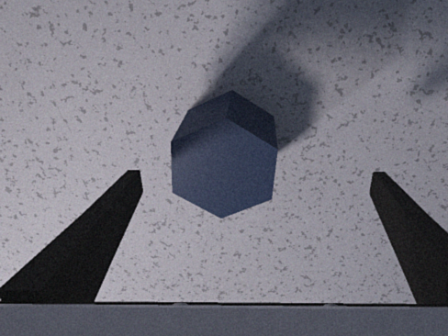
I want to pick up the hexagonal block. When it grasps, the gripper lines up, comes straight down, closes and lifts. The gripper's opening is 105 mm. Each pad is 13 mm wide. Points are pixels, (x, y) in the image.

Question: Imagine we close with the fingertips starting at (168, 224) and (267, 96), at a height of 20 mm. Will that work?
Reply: Yes.
